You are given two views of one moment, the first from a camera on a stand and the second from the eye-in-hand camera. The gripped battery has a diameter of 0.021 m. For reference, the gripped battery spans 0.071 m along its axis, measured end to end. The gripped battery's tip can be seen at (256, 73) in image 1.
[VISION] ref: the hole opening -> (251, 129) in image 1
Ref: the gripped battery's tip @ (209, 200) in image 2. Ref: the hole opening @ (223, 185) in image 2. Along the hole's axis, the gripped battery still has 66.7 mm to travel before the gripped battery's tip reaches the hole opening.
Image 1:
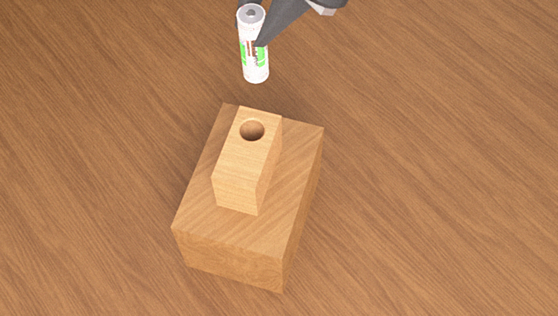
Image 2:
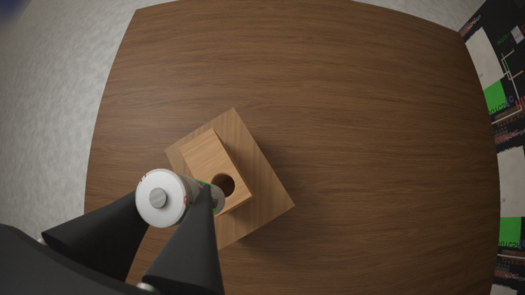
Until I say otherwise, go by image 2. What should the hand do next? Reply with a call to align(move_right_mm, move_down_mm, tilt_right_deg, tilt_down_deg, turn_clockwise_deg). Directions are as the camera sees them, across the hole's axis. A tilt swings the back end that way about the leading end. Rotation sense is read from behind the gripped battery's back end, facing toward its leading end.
align(-5.3, -13.6, 0, 0, 0)
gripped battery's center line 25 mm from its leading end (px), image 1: (254, 53)
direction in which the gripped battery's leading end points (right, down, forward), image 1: [0.02, 0.49, 0.87]
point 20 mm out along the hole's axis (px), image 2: (218, 184)
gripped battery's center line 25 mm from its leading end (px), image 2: (197, 199)
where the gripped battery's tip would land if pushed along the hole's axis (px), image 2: (228, 200)
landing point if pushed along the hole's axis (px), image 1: (259, 117)

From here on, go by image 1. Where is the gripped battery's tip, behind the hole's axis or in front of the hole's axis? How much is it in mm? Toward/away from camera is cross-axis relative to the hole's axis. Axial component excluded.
12.4 mm behind
